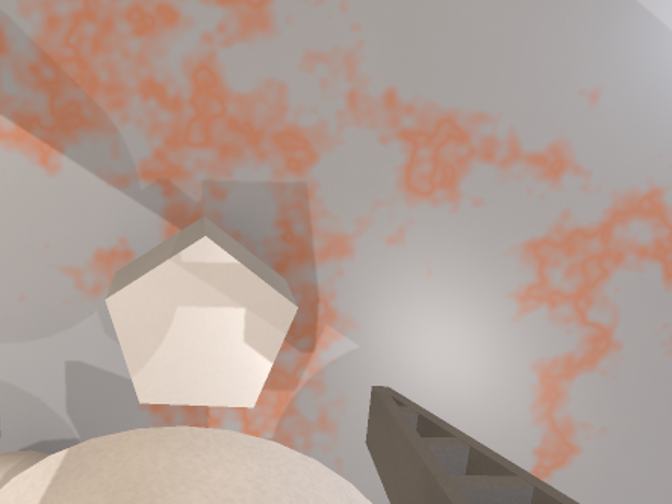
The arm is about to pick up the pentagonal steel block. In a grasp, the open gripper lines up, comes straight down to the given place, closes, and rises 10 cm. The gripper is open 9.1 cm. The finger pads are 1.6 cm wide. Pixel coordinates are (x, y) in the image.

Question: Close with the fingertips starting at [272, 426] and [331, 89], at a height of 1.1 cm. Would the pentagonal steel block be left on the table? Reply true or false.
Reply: true
